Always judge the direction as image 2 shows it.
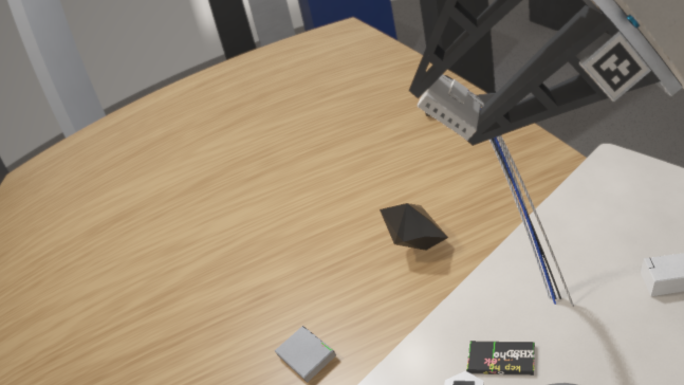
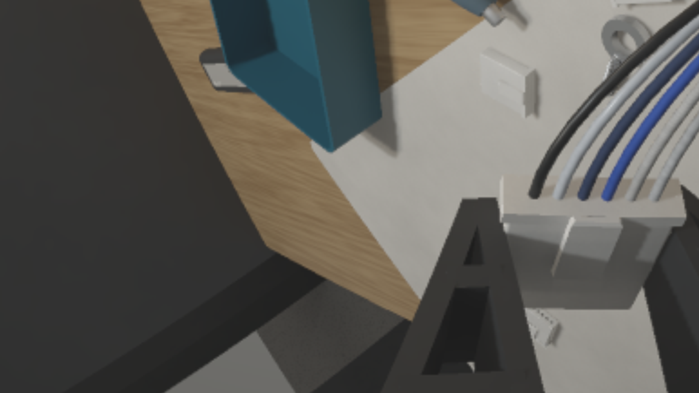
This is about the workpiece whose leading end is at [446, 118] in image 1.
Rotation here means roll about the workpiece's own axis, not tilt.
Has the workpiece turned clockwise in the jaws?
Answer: Yes
